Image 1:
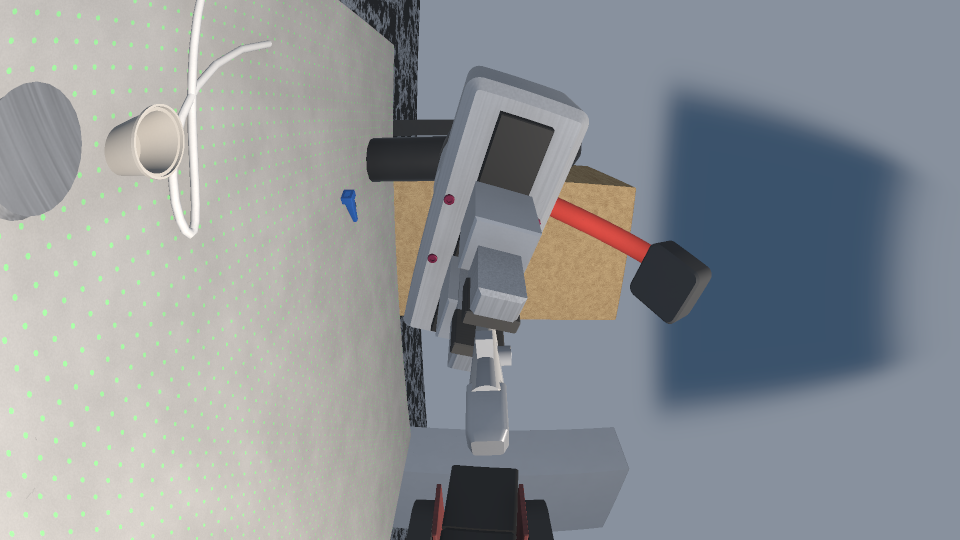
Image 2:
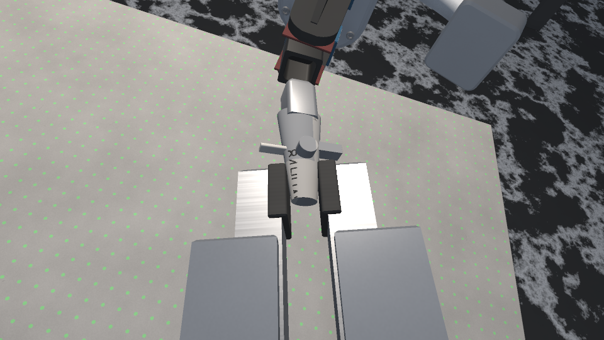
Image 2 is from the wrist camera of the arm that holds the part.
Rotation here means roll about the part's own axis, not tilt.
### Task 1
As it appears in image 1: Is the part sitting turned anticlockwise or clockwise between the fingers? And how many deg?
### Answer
20.1 degrees anticlockwise

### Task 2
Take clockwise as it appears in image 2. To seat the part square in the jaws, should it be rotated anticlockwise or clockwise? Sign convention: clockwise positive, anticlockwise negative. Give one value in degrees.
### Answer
-20.1

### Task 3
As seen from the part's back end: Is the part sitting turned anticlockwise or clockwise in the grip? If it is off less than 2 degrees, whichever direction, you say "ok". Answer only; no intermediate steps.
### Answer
clockwise
